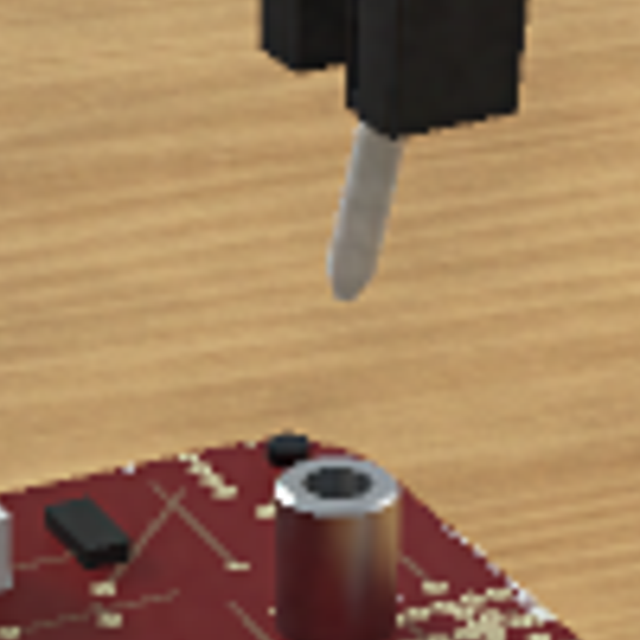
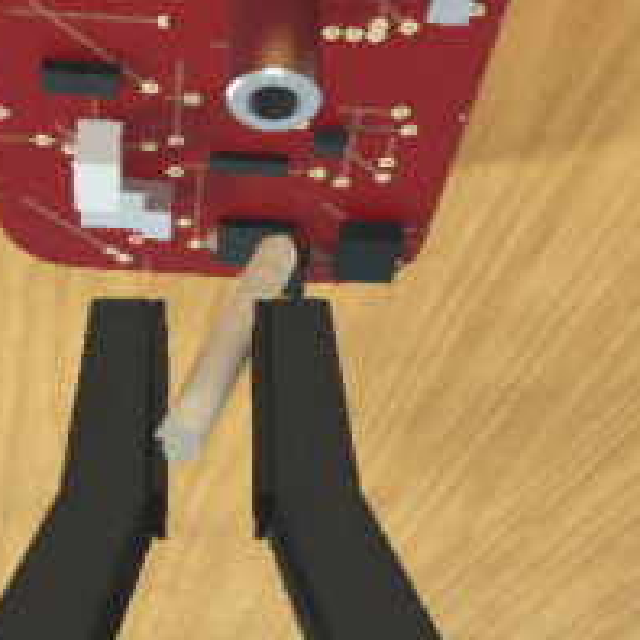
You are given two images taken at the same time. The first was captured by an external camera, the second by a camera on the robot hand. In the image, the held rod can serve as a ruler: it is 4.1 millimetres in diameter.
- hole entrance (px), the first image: [337, 483]
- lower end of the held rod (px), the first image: [343, 300]
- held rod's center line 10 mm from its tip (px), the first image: [371, 180]
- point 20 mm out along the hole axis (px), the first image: [340, 261]
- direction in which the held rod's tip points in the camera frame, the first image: [-0.22, 0.97, -0.07]
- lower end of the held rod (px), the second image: [284, 241]
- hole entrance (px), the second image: [273, 103]
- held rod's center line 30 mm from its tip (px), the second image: [192, 415]
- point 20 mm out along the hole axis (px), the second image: [269, 260]
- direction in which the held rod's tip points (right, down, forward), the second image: [0.30, -0.60, 0.74]
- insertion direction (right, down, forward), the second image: [0.04, -0.90, 0.44]
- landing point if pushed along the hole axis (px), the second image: [287, 107]
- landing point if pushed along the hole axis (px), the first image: [340, 491]

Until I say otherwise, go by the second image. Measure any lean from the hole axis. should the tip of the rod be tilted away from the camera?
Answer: no

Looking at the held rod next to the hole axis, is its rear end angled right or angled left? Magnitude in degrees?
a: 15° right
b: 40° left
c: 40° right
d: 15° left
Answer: d
